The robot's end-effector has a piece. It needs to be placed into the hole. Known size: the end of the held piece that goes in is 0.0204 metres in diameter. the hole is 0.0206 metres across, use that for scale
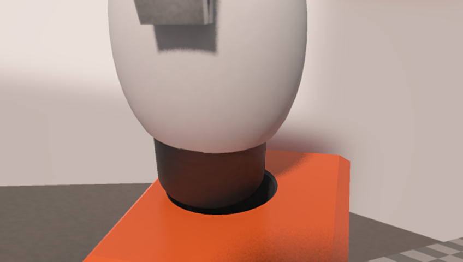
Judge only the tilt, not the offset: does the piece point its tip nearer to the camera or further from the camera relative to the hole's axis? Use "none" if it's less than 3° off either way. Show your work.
If it were straight, the piece would be seen about 63° from end-on
It's seen about 50° from end-on
Its tail end leans 63 - 50 = 13° nearer to the camera, so its tip points further from the camera
So: further
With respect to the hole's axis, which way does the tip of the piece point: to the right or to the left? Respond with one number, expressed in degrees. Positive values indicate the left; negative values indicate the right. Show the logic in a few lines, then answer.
Tip at (211, 173)
20 mm back along its center line: (208, 81)
If it were straight, that would be at (205, 71)
The difference has a component of 2.7 px to the right
At about 5.8 px/mm, that's 2.7 / 5.8 = 0.5 mm
Its tail end leans asin(0.5 / 20) = 1° that way, so its tip points to the left
So: +1
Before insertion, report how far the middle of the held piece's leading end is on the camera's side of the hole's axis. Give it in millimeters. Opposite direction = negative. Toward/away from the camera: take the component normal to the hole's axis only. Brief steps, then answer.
Tip at (211, 173), hole at (221, 184)
Gap along the axis ≈ 2.3 mm
Pushed straight in, it lands at (212, 183)
Its miss has a component of 1.5 px further from the camera
Scale that way ≈ 2.43 px/mm
Offset = 1.5 / 2.43 = 0.6 mm
So: -0.6
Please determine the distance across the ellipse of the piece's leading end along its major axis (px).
100 px
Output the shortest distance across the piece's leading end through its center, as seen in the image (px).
64 px
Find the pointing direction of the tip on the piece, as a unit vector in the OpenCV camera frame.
[0.00, 0.83, 0.56]
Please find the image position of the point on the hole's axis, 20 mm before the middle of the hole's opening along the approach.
(217, 85)
